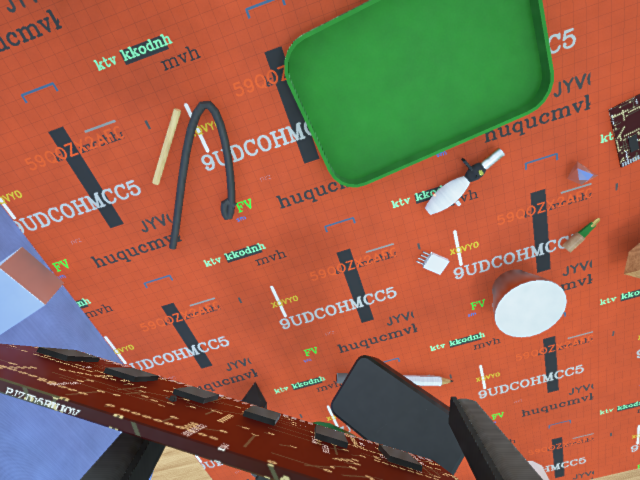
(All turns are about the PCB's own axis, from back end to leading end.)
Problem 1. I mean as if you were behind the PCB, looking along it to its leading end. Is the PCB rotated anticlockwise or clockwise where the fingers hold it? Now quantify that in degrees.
Clockwise, 16 deg
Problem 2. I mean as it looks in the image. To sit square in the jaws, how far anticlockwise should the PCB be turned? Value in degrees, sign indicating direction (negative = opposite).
16
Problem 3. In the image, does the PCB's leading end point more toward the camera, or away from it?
Away
